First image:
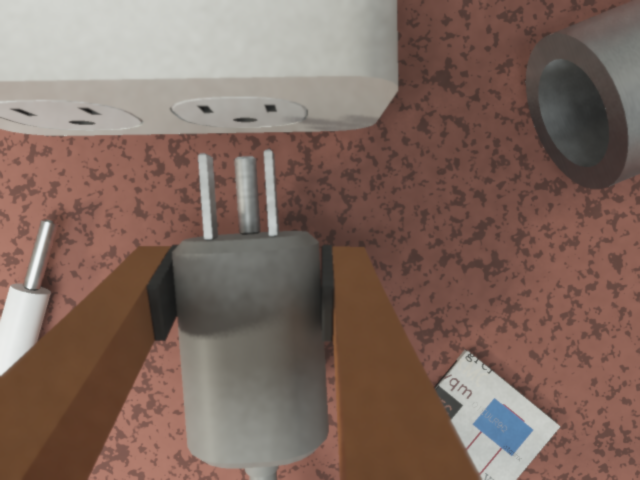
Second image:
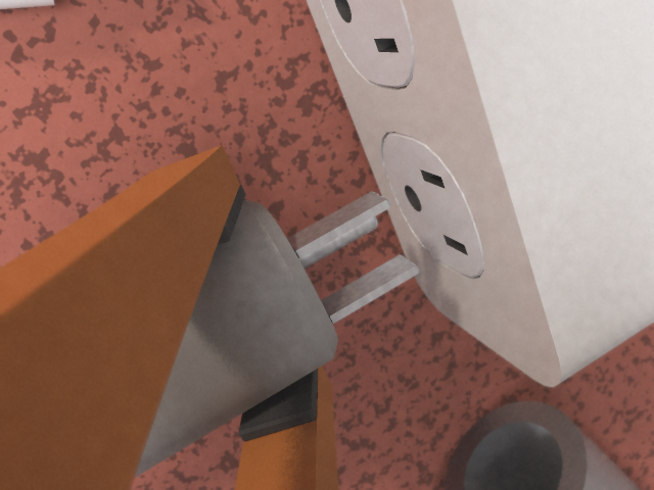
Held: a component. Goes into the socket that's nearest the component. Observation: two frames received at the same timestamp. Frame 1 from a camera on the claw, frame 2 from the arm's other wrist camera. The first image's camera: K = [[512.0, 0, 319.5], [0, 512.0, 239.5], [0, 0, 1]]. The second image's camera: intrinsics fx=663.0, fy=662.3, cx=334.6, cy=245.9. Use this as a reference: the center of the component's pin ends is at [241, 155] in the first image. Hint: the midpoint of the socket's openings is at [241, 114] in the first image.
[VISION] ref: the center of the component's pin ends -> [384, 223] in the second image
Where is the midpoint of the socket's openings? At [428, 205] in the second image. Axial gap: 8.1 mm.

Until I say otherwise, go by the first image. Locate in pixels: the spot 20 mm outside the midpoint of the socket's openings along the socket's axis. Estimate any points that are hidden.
[244, 211]
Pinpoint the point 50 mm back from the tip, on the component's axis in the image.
[256, 387]
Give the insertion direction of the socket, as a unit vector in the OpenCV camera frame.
[-0.02, -1.00, -0.04]
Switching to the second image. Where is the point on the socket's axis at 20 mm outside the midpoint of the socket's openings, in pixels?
[329, 261]
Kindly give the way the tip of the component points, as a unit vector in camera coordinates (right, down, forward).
[0.86, -0.49, 0.15]
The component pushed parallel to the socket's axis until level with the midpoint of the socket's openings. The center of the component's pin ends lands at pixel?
[424, 201]
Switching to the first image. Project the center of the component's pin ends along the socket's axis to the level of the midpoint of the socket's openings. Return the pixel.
[240, 115]
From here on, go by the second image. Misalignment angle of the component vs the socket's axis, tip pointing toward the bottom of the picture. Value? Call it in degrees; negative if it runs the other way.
-1
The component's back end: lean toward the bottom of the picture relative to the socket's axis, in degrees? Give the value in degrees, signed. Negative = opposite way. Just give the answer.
1
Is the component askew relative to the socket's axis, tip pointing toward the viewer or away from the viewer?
Toward
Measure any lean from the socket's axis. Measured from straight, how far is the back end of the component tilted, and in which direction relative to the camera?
3°, away from the camera
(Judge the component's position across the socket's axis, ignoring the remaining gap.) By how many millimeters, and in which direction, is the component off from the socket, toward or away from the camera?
0.9 mm away from the camera
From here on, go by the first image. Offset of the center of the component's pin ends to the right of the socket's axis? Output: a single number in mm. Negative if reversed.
-0.4
